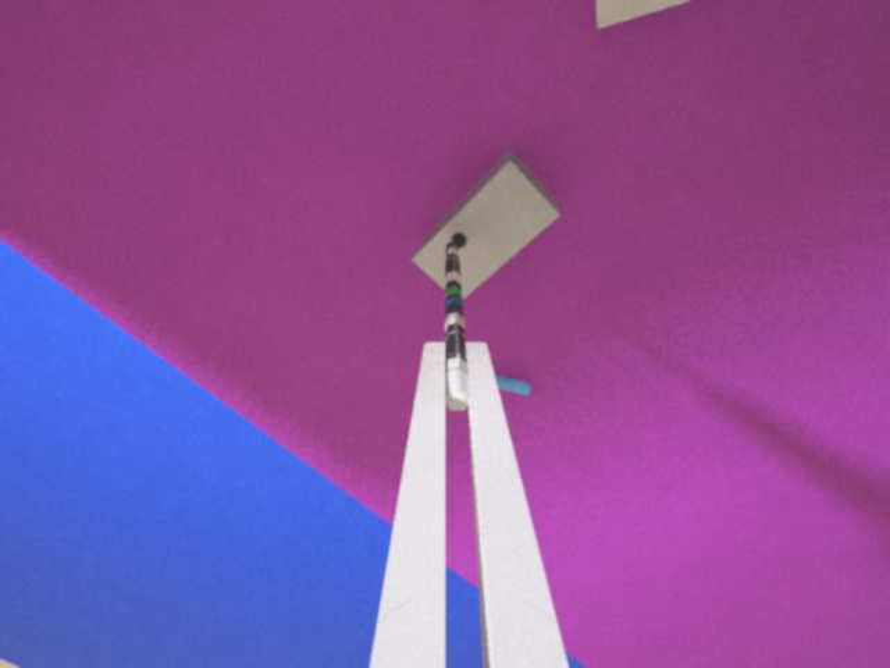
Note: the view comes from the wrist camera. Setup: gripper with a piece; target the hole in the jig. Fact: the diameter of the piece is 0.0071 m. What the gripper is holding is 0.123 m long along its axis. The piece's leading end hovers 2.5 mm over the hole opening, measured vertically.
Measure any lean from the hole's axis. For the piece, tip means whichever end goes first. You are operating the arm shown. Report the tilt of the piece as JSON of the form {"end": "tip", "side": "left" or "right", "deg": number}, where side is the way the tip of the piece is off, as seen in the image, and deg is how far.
{"end": "tip", "side": "left", "deg": 7}

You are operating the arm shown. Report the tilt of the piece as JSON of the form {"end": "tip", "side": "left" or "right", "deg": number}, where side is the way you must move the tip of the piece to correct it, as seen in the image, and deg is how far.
{"end": "tip", "side": "right", "deg": 7}

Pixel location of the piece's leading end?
x=451, y=241

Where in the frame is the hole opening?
x=458, y=240

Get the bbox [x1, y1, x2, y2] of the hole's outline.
[451, 233, 466, 248]

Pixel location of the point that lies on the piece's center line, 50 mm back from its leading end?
x=453, y=285

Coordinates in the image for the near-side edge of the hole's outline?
x=461, y=233

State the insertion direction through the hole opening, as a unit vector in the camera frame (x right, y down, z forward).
[0.13, -0.54, 0.83]

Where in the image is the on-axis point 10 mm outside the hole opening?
x=456, y=248

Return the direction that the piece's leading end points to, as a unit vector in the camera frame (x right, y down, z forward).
[0.00, -0.55, 0.84]

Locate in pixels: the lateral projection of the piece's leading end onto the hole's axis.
x=458, y=242

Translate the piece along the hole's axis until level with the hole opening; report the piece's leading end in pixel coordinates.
x=452, y=239
